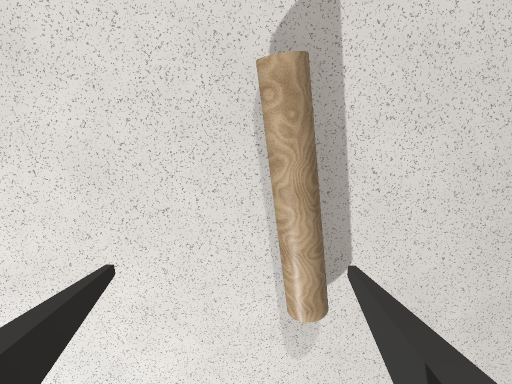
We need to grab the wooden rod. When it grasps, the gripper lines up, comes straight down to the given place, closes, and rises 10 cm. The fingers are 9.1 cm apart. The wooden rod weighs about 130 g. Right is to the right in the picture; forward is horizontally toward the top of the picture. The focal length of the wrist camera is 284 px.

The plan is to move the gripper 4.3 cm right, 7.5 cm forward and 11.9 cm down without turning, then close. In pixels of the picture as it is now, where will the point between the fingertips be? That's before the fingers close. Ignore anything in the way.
(303, 87)

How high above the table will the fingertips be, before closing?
1.8 cm

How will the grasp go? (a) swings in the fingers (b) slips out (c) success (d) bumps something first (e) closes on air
c
